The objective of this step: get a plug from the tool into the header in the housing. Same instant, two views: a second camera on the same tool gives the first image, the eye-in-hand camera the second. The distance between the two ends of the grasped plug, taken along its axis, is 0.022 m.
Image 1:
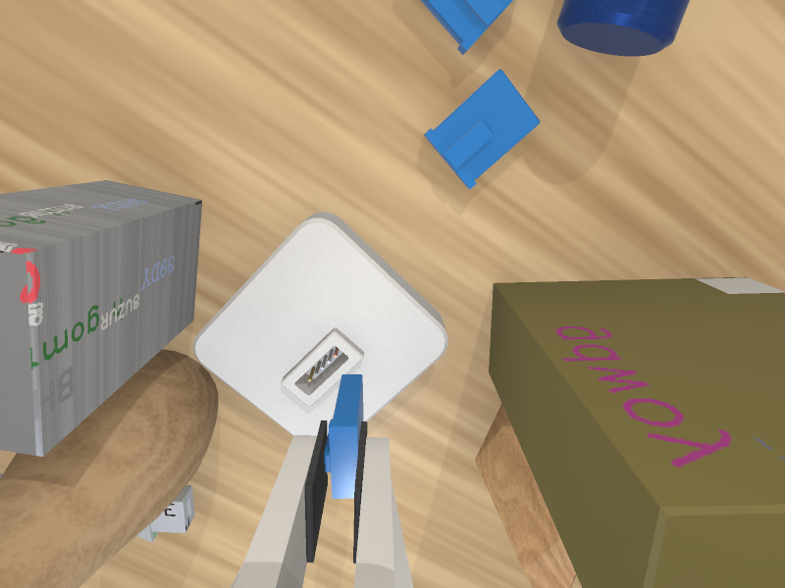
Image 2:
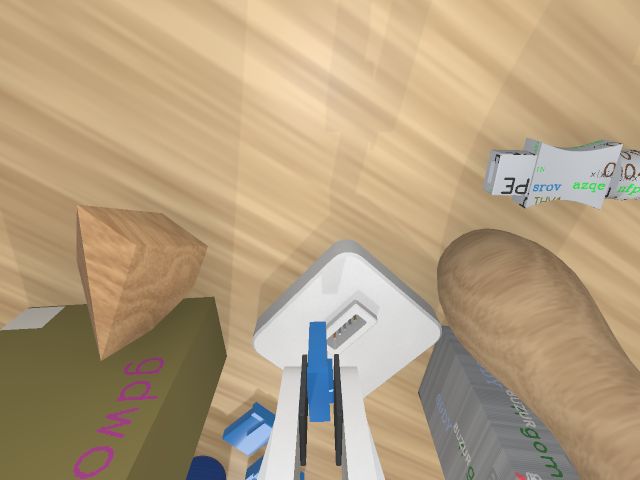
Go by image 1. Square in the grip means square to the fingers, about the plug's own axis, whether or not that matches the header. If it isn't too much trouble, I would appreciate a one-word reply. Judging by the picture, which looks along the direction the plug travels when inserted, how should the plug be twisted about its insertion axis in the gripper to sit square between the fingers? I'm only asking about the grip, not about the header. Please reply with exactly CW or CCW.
CW
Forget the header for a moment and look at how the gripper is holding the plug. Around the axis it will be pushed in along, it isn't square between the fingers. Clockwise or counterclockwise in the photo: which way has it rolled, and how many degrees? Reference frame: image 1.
counterclockwise, 2.4 degrees
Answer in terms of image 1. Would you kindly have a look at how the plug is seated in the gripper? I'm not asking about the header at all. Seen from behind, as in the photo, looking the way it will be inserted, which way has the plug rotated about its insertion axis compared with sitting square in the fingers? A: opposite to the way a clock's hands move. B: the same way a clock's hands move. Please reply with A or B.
A
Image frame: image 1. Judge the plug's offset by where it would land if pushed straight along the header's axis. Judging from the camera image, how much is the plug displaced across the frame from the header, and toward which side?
9.3 mm toward the right
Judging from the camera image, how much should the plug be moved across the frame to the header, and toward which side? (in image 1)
9.3 mm toward the left
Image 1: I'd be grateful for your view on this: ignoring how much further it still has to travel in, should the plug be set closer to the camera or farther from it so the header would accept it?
closer
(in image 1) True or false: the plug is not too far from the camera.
False
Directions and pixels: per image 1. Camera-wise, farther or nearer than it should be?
Farther
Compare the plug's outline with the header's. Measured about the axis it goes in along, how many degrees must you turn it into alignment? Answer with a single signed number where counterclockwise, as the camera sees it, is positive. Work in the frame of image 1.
-44.9 degrees
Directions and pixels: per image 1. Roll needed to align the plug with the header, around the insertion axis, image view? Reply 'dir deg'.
cw 44.9
